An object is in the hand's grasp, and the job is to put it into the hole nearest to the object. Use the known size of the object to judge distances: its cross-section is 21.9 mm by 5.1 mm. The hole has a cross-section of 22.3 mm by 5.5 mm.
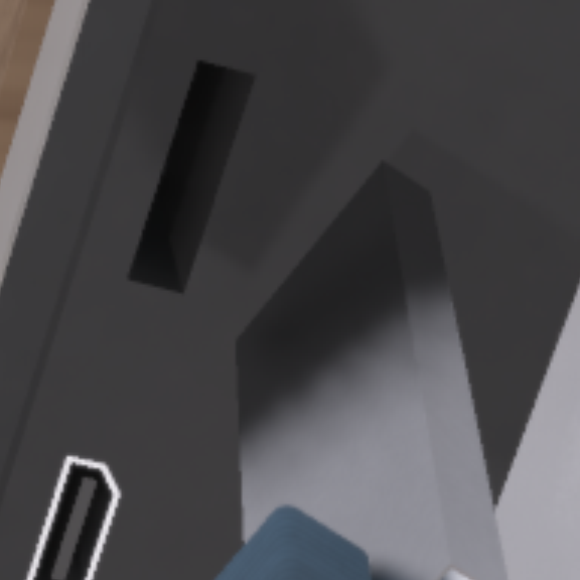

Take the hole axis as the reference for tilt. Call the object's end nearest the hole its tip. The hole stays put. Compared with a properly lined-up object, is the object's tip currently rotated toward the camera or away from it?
The tip is rotated 2.2° toward the camera.

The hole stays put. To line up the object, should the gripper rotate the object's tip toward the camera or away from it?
Rotate the tip 2.2° away from the camera.

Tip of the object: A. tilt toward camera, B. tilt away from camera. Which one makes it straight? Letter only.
B

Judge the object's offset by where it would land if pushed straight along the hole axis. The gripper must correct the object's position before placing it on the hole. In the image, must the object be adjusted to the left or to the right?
To the left

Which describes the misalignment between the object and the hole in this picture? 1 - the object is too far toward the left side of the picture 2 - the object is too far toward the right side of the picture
2

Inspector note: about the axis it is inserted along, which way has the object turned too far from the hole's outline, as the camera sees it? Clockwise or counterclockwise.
clockwise

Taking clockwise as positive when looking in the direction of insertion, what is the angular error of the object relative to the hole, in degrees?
18.0°

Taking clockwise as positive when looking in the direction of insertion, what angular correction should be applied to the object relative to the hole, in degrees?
-18.0°

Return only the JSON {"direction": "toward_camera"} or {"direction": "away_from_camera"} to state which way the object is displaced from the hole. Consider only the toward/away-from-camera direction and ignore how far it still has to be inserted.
{"direction": "away_from_camera"}

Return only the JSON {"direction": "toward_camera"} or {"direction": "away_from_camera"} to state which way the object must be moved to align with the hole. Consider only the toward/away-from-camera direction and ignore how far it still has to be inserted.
{"direction": "toward_camera"}

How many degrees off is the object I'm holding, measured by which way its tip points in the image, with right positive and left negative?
6.7°
